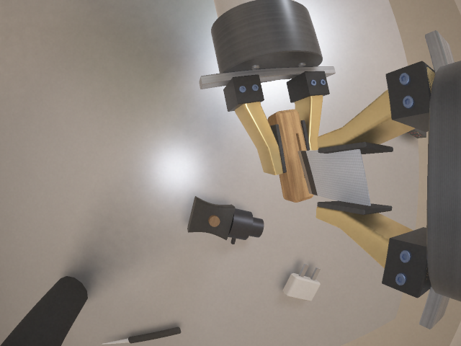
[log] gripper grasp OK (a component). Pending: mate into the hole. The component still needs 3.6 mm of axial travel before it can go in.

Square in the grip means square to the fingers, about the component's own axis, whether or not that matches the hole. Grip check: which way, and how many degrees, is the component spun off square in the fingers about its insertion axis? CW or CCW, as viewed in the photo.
CCW 20.9°
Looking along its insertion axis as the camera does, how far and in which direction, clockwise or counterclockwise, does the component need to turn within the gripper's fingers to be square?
It needs to turn 20.9° clockwise in the fingers.
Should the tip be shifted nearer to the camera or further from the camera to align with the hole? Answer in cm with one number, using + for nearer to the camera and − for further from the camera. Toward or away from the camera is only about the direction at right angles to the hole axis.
-0.07
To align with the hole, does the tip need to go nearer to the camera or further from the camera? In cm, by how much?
0.07 cm further
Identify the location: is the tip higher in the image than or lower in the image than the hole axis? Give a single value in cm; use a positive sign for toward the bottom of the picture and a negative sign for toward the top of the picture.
1.08
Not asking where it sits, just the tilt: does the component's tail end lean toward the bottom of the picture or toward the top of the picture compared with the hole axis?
down
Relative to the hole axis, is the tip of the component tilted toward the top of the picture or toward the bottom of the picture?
up
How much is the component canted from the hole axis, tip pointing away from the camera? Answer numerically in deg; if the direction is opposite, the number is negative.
-0.5
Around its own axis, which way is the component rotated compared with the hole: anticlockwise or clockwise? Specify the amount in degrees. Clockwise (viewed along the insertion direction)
7.3° anticlockwise
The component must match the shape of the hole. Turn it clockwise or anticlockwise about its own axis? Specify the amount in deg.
7.3° clockwise
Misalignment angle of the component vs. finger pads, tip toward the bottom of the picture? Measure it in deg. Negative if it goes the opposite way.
-3.8
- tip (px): (304, 172)
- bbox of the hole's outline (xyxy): [296, 133, 306, 178]
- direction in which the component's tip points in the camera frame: [-0.20, -0.08, 0.98]
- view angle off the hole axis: 29.2°
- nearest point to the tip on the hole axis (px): (304, 155)
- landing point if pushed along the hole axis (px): (301, 172)
